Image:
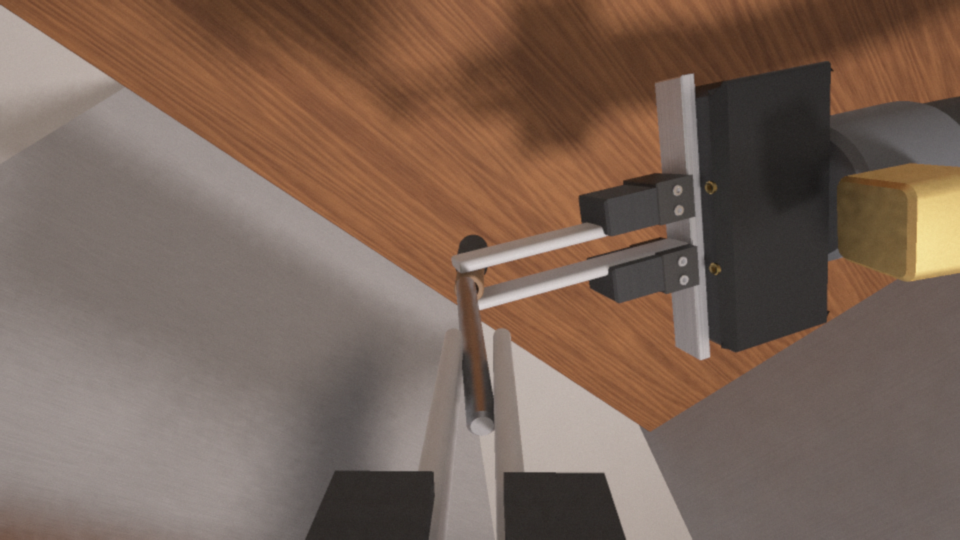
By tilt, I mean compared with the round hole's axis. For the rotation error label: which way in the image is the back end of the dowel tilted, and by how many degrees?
Right, 6°
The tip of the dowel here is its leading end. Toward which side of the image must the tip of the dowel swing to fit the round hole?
Right
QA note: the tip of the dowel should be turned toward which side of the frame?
Right
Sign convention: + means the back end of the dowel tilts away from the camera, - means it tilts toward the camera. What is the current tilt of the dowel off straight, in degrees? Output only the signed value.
+4
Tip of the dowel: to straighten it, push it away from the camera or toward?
Away
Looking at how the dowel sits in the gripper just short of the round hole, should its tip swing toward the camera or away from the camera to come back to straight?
Its tip should swing 4° away from the camera.
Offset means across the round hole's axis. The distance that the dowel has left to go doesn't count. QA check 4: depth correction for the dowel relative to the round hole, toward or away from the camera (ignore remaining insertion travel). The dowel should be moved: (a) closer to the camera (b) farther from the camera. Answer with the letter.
b
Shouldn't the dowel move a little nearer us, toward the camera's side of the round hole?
No
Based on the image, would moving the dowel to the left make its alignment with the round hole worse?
Yes
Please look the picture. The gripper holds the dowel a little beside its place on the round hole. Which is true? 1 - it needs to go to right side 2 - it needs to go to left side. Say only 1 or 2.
1
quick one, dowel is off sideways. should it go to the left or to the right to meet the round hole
to the right
